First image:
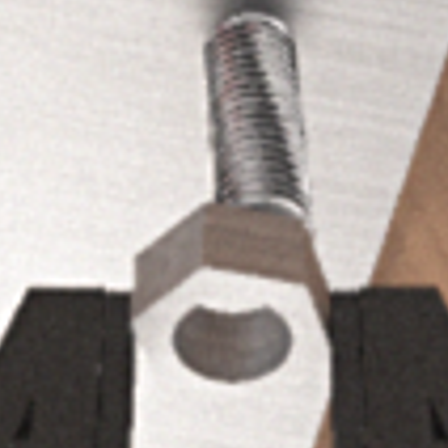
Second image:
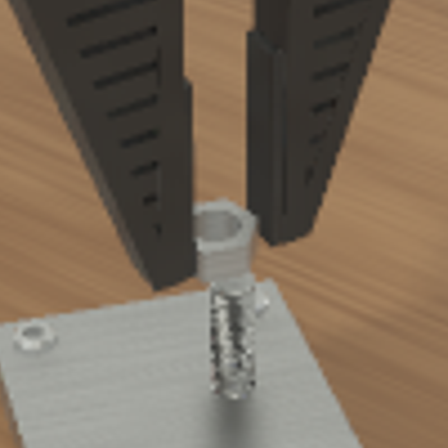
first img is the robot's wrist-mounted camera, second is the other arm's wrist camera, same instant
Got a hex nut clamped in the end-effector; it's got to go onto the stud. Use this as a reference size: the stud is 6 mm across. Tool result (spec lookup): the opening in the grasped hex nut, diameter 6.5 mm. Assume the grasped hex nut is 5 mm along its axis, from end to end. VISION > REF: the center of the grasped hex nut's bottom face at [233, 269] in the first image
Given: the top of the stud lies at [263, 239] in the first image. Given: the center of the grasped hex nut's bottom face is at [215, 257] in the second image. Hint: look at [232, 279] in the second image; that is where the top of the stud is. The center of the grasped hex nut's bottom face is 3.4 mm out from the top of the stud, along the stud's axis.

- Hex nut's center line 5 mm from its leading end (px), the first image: [232, 339]
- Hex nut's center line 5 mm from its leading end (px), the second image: [215, 226]
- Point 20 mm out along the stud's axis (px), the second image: [232, 144]
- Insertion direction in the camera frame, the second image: [0.05, 0.83, 0.56]
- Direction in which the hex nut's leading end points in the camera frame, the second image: [0.06, 0.78, 0.63]
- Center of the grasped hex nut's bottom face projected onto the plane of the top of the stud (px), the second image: [215, 279]
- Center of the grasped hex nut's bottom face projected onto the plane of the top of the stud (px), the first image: [230, 227]
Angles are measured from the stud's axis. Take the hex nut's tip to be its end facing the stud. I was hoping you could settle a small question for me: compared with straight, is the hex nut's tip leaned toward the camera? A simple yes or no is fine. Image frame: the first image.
Yes
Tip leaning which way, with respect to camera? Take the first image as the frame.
Toward the camera.
